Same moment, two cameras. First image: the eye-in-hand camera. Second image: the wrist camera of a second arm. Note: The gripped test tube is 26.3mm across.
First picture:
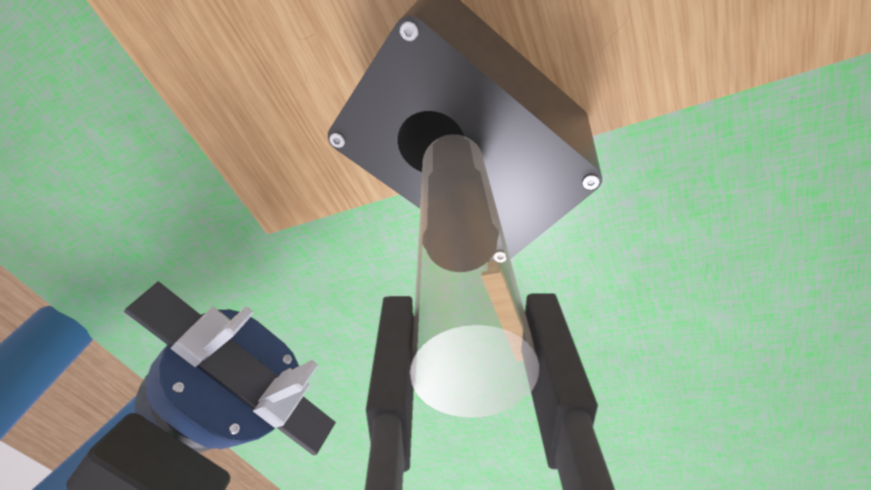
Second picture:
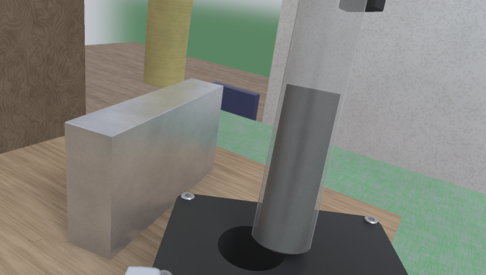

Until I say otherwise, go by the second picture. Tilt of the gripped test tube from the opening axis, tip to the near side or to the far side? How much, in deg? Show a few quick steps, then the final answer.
If it were straight, the gripped test tube would be seen about 54° from end-on
It's seen about 67° from end-on
Its back end leans 67 - 54 = 13° to the far side, so its tip points to the near side
Final answer: 13 degrees to the near side
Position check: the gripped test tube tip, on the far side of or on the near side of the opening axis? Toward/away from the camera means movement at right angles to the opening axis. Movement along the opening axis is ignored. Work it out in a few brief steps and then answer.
The second picture: tip at (280, 241), opening at (251, 246)
The first picture: tip at (453, 163), opening at (431, 144)
Let g be the gap along the axis, d the offset away from the second picture's camera, and s the offset to the right in the second picture
s ≈ 11.8 mm
In the second picture it looks 4.7 mm out along the axis: 0.79 g + 0.61 d - 0.03 s = 4.7
In the first picture it looks 4.2 mm out along the axis: 0.47 g - 0.79 d + 0.39 s = 4.2
Solving: g = 4.1 mm, d = 3.0 mm
Final answer: Far side
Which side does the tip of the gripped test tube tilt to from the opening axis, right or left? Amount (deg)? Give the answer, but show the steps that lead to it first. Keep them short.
Tip at (280, 241)
50 mm back along its center line: (304, 130)
If it were straight, that would be at (302, 136)
The difference has a component of 1.8 px right
At about 2.49 px/mm, that's 1.8 / 2.49 = 0.7 mm
Its back end leans asin(0.7 / 50) = 1° that way, so its tip points left
Final answer: 1 degree left
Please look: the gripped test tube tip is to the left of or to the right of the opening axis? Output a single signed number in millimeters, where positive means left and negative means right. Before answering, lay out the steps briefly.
Tip at (280, 241), opening at (251, 246)
Gap along the axis ≈ 4.1 mm
Pushed straight in, it lands at (278, 248)
Its miss has a component of 26.9 px right
Scale that way ≈ 2.28 px/mm
Offset = 26.9 / 2.28 = 11.8 mm
Final answer: -11.8
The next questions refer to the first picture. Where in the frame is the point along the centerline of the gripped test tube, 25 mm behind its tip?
(455, 186)
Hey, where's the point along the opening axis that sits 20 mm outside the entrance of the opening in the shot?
(422, 166)
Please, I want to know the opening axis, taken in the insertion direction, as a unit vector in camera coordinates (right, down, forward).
[0.16, -0.62, 0.77]
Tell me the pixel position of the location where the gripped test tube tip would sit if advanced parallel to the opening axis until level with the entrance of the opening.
(454, 159)
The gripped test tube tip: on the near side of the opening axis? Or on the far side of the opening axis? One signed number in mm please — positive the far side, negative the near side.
+3.3
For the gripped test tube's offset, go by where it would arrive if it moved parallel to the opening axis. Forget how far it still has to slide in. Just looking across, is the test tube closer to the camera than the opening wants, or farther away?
farther away
